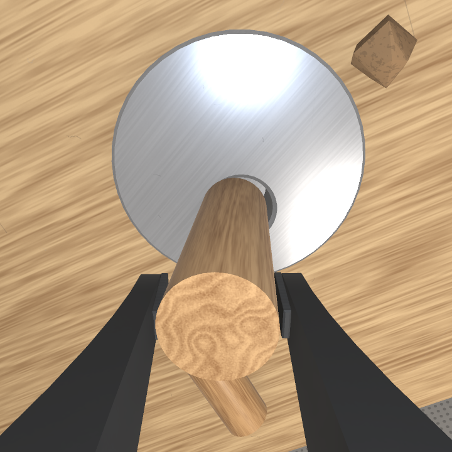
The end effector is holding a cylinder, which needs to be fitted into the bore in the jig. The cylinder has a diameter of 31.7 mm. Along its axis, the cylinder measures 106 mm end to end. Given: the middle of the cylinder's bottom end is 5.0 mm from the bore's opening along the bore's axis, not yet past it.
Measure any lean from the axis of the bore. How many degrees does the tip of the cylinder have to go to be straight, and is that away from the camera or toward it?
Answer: 5°, toward the camera
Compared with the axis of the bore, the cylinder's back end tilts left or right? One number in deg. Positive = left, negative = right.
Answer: +4
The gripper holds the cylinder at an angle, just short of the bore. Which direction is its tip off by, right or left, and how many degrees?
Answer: Right, 4 degrees
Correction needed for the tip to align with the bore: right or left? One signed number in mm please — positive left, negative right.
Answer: -3.2
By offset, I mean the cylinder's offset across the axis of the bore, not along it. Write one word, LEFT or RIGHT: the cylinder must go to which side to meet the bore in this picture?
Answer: RIGHT
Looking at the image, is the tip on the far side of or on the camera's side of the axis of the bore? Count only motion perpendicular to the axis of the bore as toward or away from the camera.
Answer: camera's side
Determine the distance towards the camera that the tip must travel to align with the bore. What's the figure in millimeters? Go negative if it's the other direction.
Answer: -2.5
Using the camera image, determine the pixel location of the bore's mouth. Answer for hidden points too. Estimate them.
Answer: x=240, y=209
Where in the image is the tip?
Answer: x=234, y=209
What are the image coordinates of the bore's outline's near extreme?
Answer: x=237, y=178
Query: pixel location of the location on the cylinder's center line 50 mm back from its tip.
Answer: x=228, y=247
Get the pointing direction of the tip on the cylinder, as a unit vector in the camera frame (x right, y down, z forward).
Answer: [0.06, -0.32, 0.94]
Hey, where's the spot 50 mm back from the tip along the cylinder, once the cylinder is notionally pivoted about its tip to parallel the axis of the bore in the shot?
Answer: x=238, y=256
